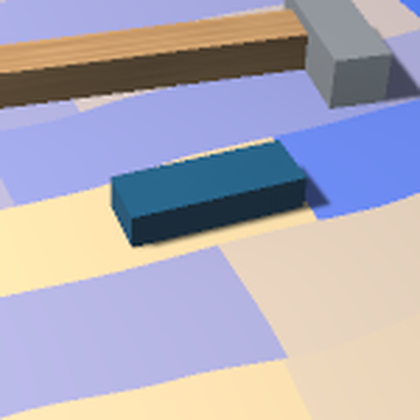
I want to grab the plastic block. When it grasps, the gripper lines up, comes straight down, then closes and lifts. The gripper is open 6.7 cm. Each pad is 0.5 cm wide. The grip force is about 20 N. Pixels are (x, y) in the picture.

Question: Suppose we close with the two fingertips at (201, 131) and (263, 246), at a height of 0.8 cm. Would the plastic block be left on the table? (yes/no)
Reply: no
